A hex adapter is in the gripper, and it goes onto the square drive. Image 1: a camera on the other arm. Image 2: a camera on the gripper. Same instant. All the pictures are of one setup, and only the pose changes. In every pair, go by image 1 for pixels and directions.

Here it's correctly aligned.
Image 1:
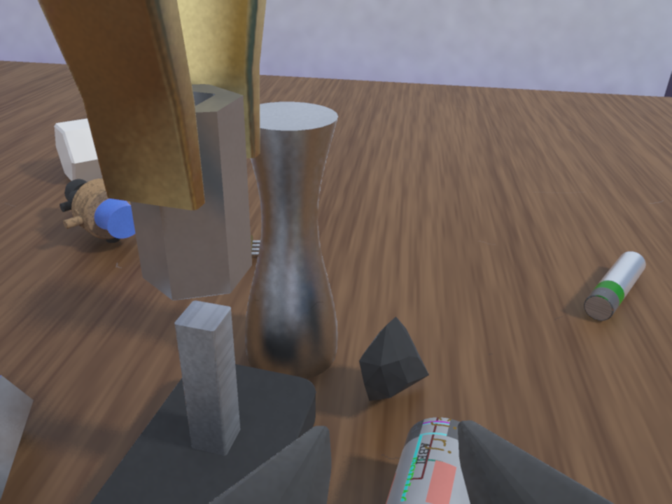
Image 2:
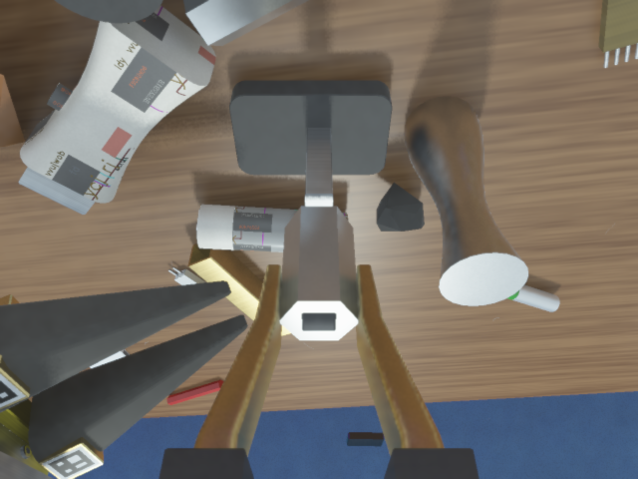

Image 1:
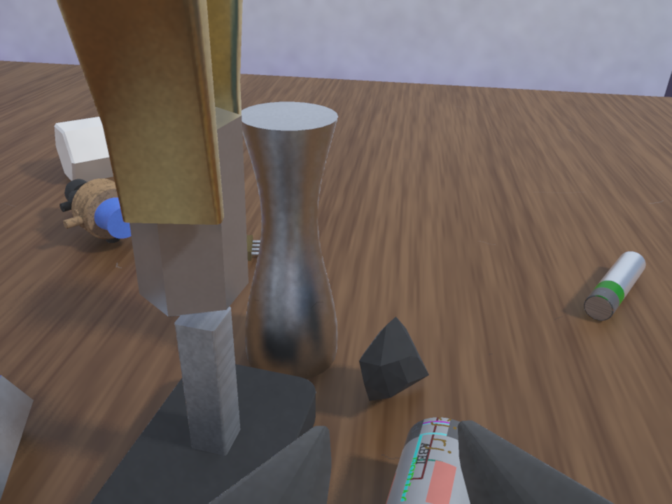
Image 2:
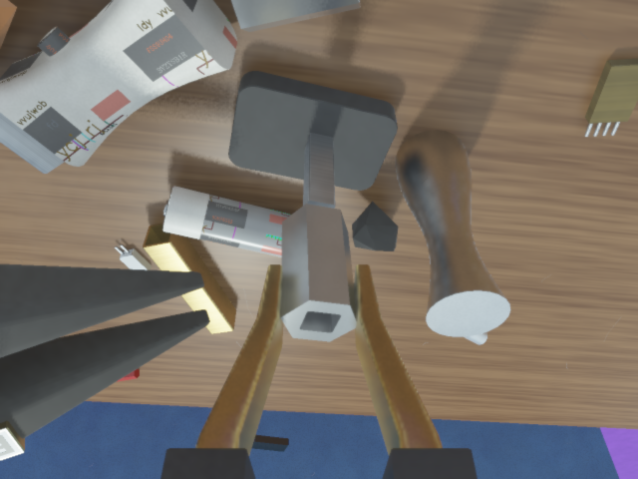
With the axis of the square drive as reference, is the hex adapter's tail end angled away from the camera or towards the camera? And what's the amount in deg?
away, 2 degrees

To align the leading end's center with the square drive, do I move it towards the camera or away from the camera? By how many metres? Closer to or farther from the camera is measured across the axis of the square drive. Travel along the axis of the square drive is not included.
away, 0.0008 m
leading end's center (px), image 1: (195, 289)
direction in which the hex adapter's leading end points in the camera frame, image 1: [-0.03, 0.89, 0.46]
